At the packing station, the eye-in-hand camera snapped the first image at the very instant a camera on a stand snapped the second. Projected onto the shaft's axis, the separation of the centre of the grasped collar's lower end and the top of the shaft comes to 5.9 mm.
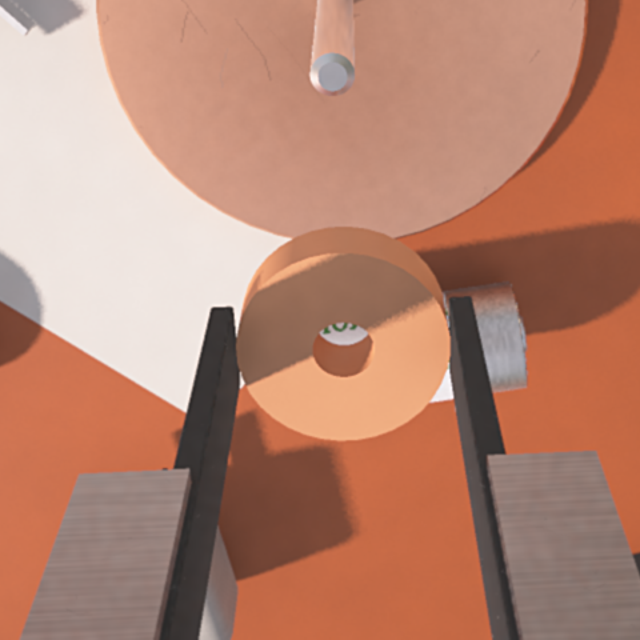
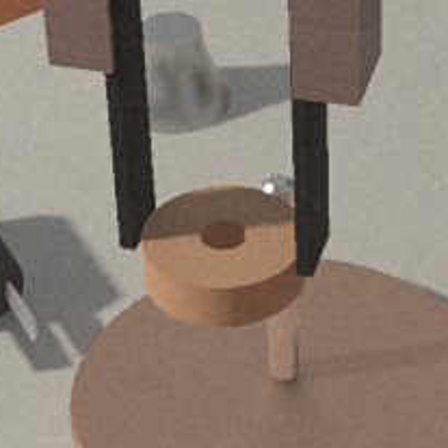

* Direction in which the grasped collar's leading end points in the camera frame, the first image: [-0.03, -0.40, 0.92]
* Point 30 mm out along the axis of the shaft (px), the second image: (273, 76)
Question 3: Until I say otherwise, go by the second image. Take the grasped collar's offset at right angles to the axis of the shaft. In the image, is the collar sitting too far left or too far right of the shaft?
Left
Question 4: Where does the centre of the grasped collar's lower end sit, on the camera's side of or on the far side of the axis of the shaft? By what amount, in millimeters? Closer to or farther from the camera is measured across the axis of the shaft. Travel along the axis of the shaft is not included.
40.8 mm to the camera's side
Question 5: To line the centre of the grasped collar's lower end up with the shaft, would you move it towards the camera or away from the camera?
Away
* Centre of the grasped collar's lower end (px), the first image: (344, 319)
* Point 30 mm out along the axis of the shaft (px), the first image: (330, 137)
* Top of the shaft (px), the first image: (332, 76)
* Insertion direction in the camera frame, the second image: [0.04, 0.79, 0.62]
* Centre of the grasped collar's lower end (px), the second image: (225, 274)
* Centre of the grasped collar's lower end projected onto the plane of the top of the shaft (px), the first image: (344, 303)
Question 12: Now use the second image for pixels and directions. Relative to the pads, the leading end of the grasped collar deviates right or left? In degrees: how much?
0°
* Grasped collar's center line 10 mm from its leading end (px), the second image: (223, 239)
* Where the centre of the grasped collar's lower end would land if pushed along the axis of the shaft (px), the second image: (226, 295)
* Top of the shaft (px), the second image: (277, 180)
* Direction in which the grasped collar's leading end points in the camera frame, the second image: [0.04, 0.80, 0.60]
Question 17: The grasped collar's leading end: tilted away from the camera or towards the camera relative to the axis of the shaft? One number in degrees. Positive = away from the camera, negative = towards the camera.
-1
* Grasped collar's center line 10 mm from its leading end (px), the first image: (343, 346)
